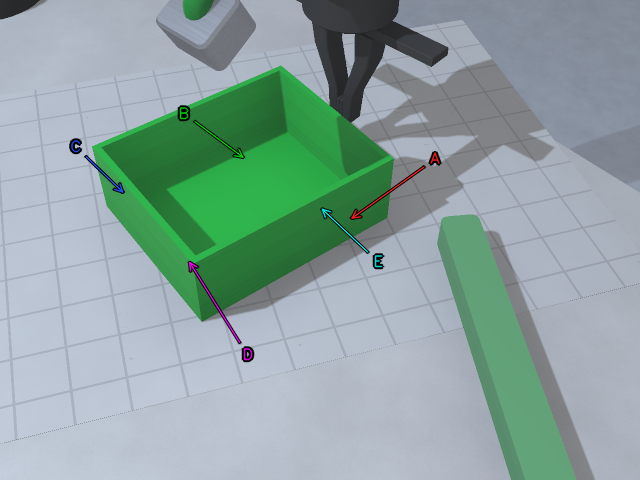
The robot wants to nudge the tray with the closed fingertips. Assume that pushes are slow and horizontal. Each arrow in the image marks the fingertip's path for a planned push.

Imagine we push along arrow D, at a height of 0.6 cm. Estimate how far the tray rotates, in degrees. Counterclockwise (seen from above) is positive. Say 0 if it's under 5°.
-25
